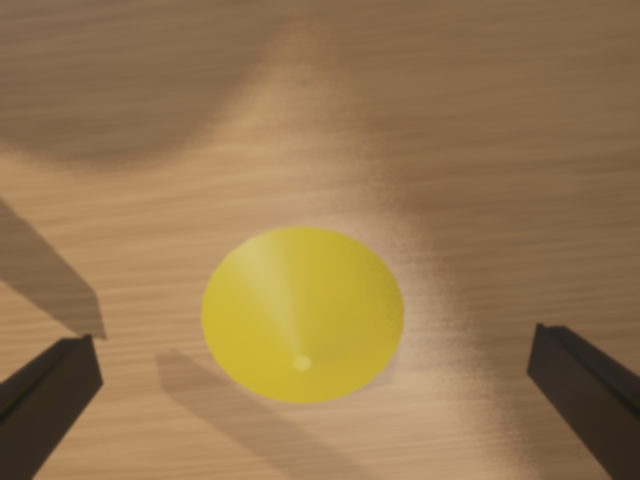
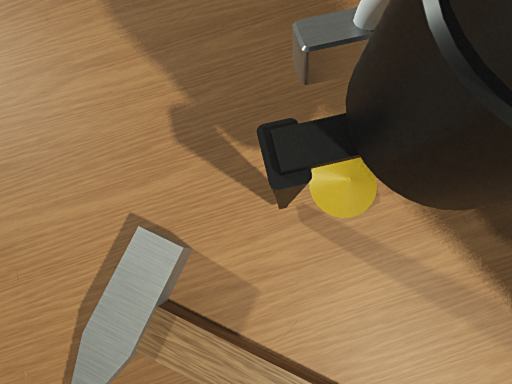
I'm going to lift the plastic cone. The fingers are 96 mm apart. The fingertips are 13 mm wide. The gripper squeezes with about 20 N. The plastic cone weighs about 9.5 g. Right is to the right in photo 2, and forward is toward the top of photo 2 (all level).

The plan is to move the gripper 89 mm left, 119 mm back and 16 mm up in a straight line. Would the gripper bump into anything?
Yes.
